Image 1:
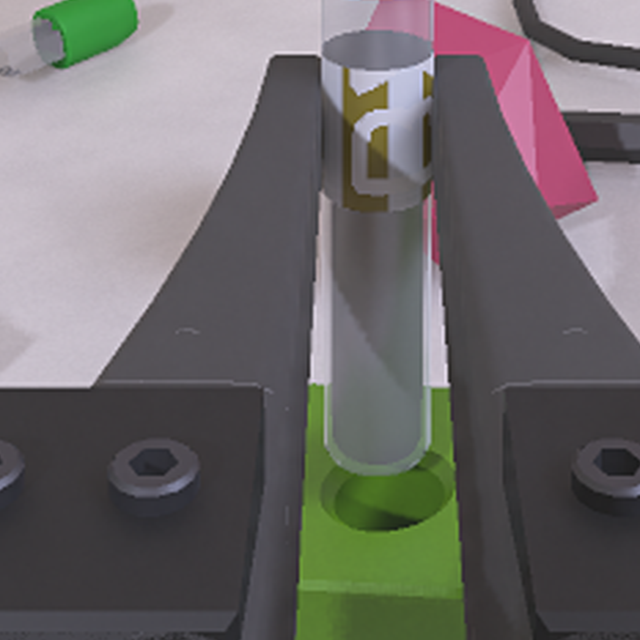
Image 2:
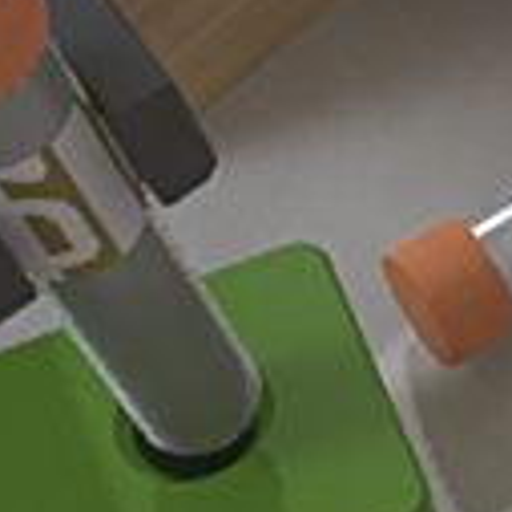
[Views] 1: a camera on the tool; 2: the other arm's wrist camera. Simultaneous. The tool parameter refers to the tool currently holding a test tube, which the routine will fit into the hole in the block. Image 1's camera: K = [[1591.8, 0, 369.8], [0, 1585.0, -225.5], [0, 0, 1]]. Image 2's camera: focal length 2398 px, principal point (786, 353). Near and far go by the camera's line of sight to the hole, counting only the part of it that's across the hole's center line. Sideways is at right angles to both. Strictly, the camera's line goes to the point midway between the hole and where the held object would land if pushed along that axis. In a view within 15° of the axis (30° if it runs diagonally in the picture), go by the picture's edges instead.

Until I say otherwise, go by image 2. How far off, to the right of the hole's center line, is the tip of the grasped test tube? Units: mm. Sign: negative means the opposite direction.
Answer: +1.1
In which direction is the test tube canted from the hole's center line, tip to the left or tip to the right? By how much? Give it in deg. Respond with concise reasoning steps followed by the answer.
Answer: Tip at (203, 403)
30 mm back along its center line: (74, 215)
If it were straight, that would be at (116, 192)
The difference has a component of 47.5 px to the left
At about 13.24 px/mm, that's 47.5 / 13.24 = 3.6 mm
Its upper end leans asin(3.6 / 30) = 7° that way, so its tip points to the right
Answer: right, 7°
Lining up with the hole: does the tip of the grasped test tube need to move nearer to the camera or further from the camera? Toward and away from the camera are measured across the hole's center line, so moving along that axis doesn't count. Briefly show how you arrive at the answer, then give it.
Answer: Image 2: tip at (203, 403), hole at (194, 415)
Image 1: tip at (376, 446), hole at (387, 486)
Let g be the gap along the axis, d the offset away from image 2's camera, and s the offset to the right in image 2
s ≈ 1.1 mm
In image 2 it looks 0.7 mm out along the axis: 0.58 g + 0.81 d = 0.7
In image 1 it looks 4.0 mm out along the axis: 0.82 g - 0.55 d + 0.16 s = 4.0
Solving: g = 3.5 mm, d = -1.7 mm
Answer: further
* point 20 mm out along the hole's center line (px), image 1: (364, 312)
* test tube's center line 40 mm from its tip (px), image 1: (377, 90)
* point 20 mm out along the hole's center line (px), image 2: (139, 284)
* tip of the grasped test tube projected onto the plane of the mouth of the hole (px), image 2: (211, 424)
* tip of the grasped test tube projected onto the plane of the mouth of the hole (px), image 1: (380, 476)
